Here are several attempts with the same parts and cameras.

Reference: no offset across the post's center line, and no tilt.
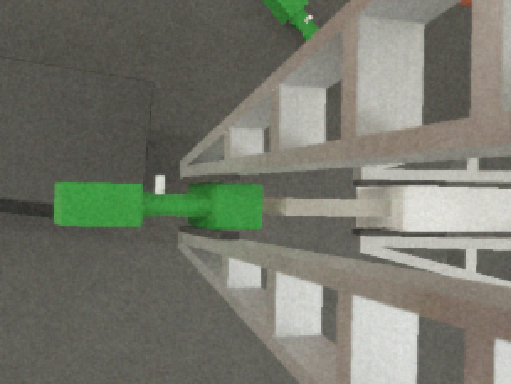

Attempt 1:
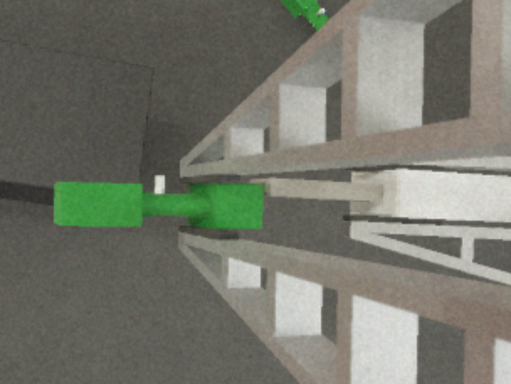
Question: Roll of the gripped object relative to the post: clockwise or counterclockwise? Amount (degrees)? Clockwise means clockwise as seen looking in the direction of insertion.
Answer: 0.0 deg
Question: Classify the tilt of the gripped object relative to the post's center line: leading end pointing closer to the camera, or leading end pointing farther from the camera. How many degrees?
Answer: 2.7 deg farther
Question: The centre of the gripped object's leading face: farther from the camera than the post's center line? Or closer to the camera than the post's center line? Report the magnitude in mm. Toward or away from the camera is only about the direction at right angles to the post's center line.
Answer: 1.2 mm farther
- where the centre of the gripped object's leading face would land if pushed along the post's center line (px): (252, 206)
